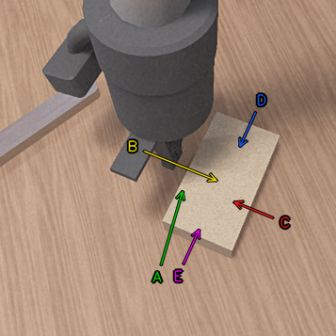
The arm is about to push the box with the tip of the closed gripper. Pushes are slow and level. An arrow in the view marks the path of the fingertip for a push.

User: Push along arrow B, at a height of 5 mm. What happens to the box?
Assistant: It slides along with almost no turn.

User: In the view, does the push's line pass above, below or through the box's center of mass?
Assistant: Through it

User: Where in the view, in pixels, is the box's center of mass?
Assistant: (223, 181)

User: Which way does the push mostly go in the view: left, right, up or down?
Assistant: right
